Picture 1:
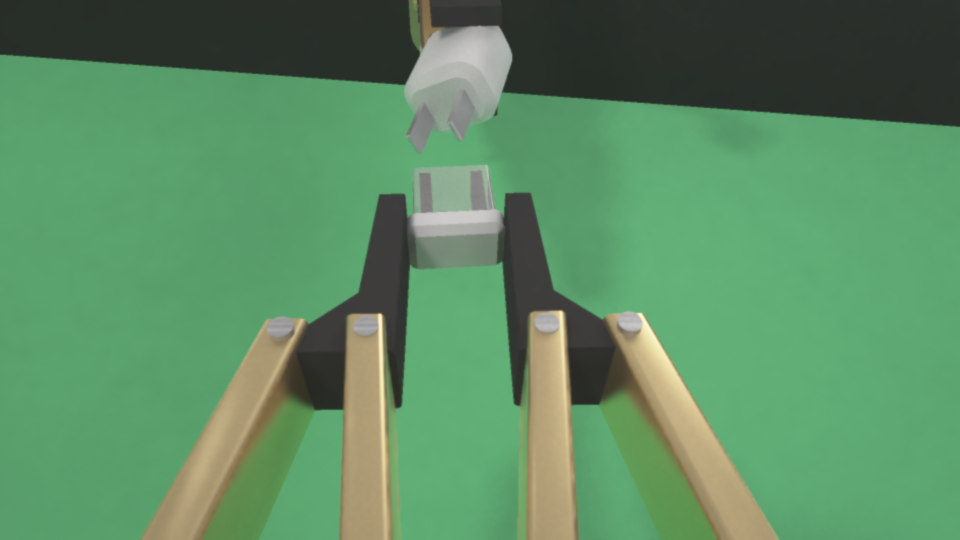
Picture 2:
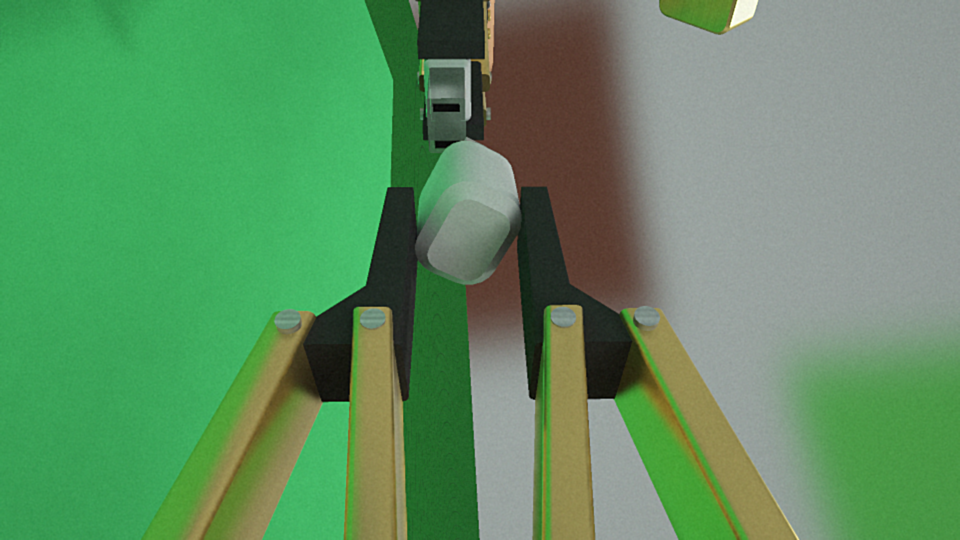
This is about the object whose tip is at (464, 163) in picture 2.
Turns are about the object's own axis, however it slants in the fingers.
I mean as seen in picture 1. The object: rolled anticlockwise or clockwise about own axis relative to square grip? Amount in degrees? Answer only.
28 degrees anticlockwise
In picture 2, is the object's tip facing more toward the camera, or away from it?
away
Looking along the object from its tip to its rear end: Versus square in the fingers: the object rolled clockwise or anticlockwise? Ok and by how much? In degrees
28 degrees anticlockwise
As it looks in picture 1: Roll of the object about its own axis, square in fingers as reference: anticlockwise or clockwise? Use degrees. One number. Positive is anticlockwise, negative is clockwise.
28
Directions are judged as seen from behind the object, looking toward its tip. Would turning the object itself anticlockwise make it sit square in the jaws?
yes
